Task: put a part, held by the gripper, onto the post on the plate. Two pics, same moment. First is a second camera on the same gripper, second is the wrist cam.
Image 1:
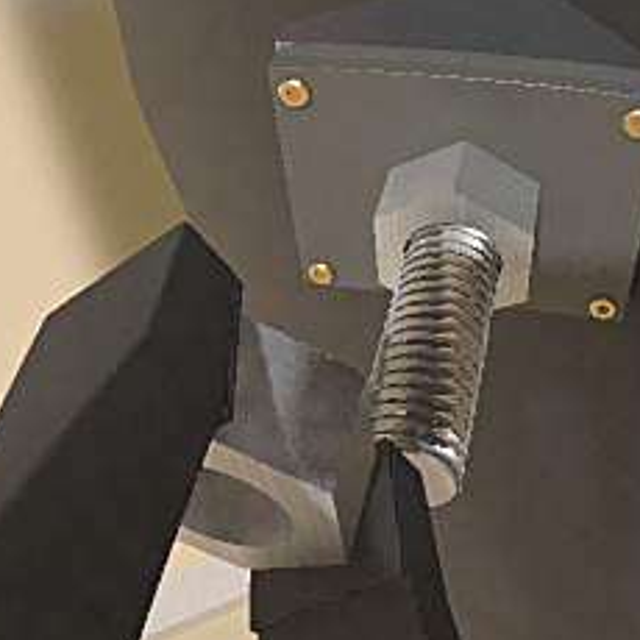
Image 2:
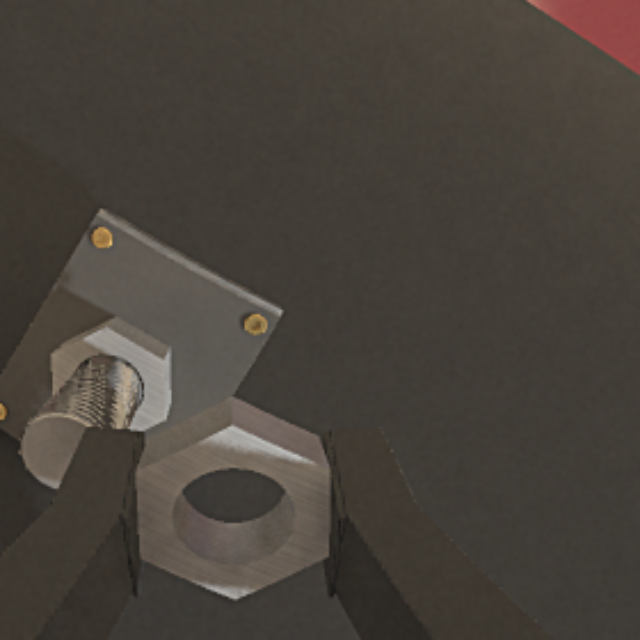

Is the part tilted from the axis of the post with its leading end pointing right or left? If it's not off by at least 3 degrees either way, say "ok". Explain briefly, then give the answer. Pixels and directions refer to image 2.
Leading end at (233, 480)
10 mm back along its center line: (233, 501)
If it were straight, that would be at (233, 501)
The difference has a component of 0.1 px right
At about 5.62 px/mm, that's 0.1 / 5.62 = 0.0 mm
Its rear end leans asin(0.0 / 10) = 0° that way
=> ok
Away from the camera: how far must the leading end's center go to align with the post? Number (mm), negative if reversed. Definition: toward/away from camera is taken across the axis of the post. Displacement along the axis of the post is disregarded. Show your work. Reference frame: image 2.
Image 2: leading end at (233, 480), post at (63, 454)
Image 1: leading end at (255, 398), post at (402, 480)
Let g be the gap along the axis, d the offset away from image 2's camera, and s the offset to the right in image 2
s ≈ 33.5 mm
In image 2 it looks -12.0 mm out along the axis: 0.45 g + 0.86 d - 0.22 s = -12.0
In image 1 it looks -6.0 mm out along the axis: 0.87 g - 0.18 d - 0.45 s = -6.0
Solving: g = 8.4 mm, d = -9.8 mm
=> 9.8
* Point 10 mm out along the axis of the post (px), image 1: (389, 533)
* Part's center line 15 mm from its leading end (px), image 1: (219, 494)
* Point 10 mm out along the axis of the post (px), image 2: (50, 471)
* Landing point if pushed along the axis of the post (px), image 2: (233, 463)
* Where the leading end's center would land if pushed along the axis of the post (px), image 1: (274, 350)
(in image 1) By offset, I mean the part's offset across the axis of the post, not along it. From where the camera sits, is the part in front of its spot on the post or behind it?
in front
